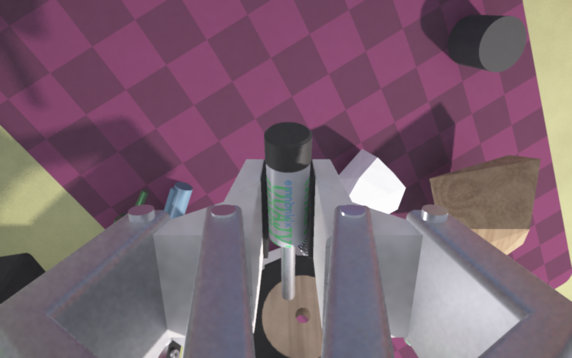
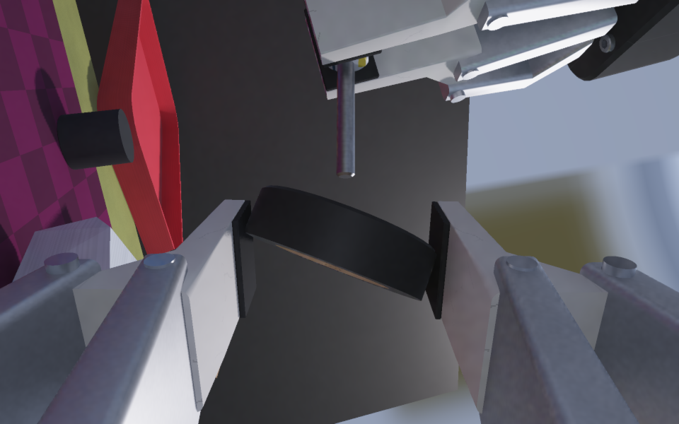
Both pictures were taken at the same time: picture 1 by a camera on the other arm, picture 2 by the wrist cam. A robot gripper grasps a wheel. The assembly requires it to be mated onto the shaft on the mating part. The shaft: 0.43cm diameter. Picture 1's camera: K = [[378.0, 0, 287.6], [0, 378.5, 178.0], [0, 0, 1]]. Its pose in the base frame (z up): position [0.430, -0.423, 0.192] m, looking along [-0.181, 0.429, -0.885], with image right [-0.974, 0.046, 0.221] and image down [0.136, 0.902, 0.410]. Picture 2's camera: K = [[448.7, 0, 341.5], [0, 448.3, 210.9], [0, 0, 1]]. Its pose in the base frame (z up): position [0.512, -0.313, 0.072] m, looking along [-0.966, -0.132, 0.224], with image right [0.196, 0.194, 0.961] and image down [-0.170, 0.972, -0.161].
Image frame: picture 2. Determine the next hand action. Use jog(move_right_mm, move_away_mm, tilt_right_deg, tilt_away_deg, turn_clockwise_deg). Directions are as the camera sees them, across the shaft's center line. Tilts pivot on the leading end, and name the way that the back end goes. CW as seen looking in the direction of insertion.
jog(-0.9, -5.1, 21, -1, 0)
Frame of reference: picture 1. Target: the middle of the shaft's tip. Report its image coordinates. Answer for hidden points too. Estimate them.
(288, 295)
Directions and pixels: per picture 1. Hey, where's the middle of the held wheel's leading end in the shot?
(303, 315)
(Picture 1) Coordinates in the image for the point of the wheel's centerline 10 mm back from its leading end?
(302, 321)
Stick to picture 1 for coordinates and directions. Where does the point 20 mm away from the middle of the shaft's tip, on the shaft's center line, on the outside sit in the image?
(288, 329)
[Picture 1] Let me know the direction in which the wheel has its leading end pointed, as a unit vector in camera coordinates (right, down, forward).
[0.00, -0.54, -0.84]
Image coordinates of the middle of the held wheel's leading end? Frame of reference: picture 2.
(348, 221)
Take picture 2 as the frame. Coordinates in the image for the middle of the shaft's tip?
(345, 176)
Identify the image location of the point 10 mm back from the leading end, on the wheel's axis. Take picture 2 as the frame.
(333, 260)
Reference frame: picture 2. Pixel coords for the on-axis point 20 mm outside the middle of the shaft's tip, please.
(345, 263)
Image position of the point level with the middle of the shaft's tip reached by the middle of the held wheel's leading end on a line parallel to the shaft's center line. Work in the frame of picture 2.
(349, 182)
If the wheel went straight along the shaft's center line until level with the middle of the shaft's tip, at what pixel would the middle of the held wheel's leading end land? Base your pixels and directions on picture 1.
(303, 297)
